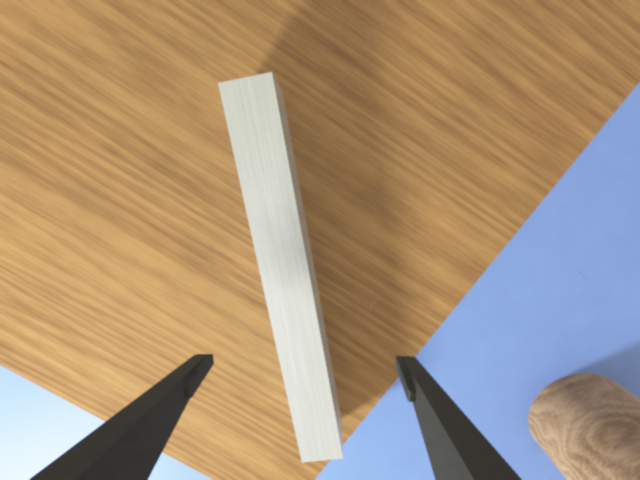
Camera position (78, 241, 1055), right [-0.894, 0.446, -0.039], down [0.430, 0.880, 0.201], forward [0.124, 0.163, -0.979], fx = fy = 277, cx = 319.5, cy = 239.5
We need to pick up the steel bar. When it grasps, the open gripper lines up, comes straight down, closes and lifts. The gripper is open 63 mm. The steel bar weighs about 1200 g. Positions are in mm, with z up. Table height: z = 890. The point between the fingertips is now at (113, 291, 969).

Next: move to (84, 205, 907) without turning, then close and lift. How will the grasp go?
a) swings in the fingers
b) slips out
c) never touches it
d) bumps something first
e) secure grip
a
